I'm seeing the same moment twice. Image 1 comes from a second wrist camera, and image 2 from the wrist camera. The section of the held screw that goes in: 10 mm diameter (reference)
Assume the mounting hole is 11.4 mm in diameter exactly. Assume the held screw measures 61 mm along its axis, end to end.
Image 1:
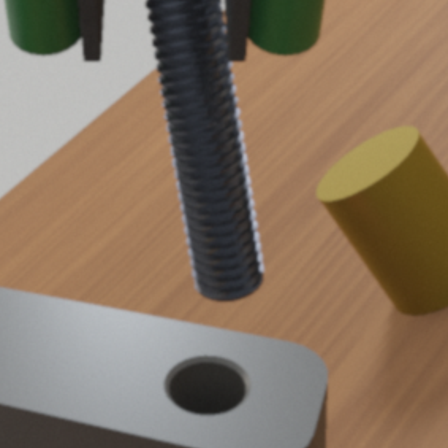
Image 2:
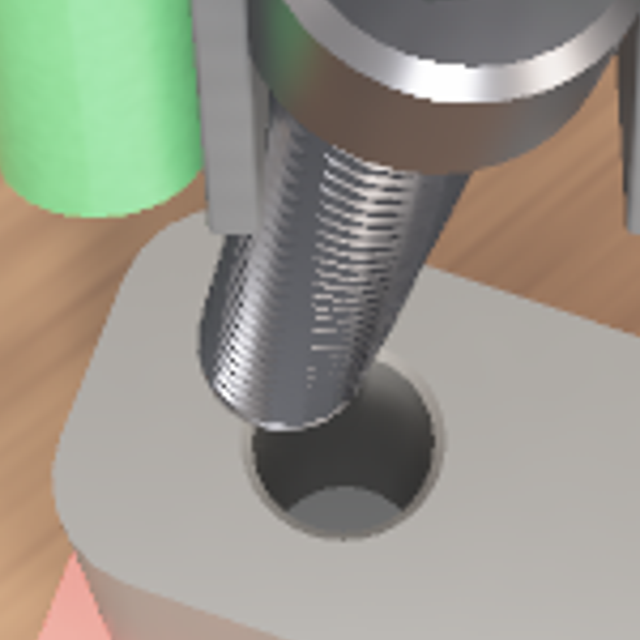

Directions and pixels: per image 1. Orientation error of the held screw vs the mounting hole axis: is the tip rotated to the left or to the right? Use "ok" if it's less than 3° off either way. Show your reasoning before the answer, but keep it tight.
Tip at [229, 281]
30 mm back along its center line: [197, 86]
If it were straight, that would be at [227, 83]
The difference has a component of 30.5 px to the left
At about 7.71 px/mm, that's 30.5 / 7.71 = 4.0 mm
Its tail end leans asin(4.0 / 30) = 8° that way, so its tip points to the right
Answer: right
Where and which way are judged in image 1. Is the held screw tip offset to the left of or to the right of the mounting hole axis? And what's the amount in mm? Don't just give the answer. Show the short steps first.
Tip at [229, 281], mounting hole at [207, 384]
Gap along the axis ≈ 17.8 mm
Pushed straight in, it lands at [230, 386]
Its miss has a component of 23.5 px to the right
Scale that way ≈ 6.89 px/mm
Offset = 23.5 / 6.89 = 3.4 mm
Answer: 3.4 mm right
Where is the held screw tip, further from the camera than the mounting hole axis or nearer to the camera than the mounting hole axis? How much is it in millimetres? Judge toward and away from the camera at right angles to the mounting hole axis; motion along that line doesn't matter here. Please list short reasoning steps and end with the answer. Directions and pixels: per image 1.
Image 1: tip at [229, 281], mounting hole at [207, 384]
Image 2: tip at [282, 349], mounting hole at [343, 439]
Let g be the gap along the axis, d the offset away from image 1's camera, and s the offset to the right in image 1
s ≈ 3.4 mm
In image 1 it looks 13.3 mm out along the axis: 0.77 g + 0.64 d - 0.01 s = 13.3
In image 2 it looks 5.1 mm out along the axis: 0.25 g - 0.97 d + 0.06 s = 5.1
Solving: g = 17.7 mm, d = -0.5 mm
Answer: 0.5 mm nearer
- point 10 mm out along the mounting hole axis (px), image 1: [206, 326]
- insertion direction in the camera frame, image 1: [0.03, 0.95, 0.32]
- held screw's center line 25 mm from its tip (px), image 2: [339, 207]
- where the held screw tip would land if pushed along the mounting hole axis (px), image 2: [288, 428]
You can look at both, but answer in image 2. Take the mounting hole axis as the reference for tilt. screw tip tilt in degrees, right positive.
-8
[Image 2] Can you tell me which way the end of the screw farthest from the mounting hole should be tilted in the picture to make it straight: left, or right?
Left
